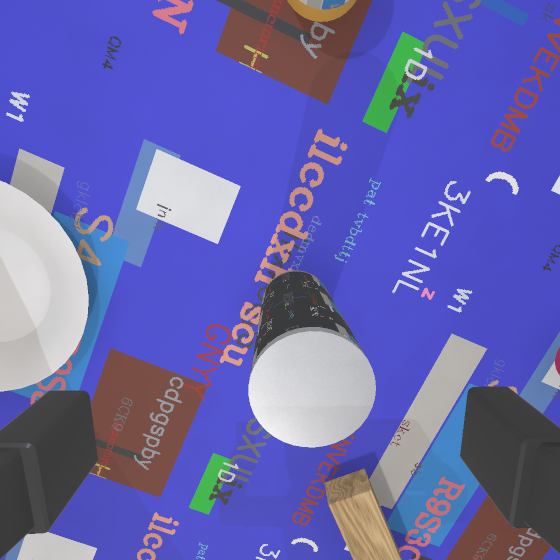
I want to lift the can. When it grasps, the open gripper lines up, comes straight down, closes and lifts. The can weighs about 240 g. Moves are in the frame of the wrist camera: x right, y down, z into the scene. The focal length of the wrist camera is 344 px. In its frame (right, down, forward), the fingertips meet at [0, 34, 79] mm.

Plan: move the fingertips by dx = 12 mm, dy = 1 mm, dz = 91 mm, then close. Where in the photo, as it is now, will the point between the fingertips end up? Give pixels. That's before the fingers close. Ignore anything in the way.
[303, 349]

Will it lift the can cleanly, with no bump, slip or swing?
Yes

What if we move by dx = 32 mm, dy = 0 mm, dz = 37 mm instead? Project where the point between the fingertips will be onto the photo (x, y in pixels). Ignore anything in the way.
[373, 378]

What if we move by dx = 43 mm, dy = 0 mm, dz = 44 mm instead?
[400, 373]

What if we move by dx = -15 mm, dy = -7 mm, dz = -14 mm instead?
[199, 419]

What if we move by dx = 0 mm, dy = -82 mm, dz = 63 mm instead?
[279, 163]
